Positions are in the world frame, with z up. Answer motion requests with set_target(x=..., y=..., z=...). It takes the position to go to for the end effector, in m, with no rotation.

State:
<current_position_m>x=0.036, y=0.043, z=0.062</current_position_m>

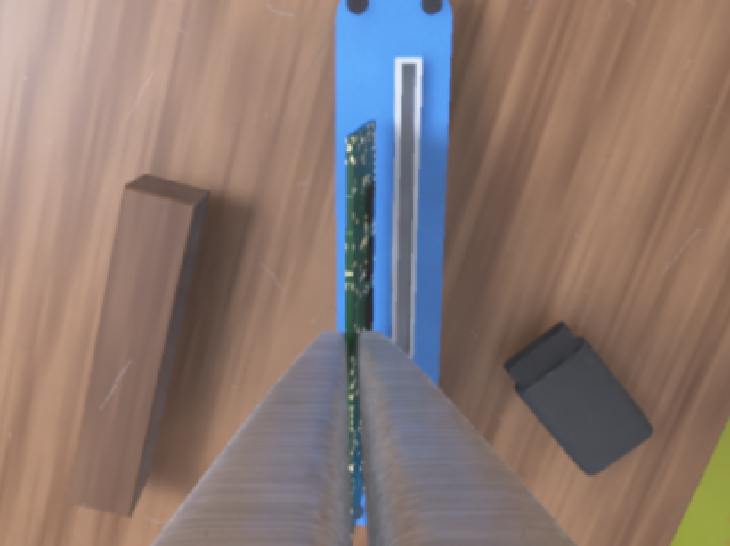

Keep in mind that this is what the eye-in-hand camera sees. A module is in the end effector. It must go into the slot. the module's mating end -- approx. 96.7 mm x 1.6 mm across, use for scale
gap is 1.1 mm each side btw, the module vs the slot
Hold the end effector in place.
set_target(x=0.036, y=0.043, z=0.062)
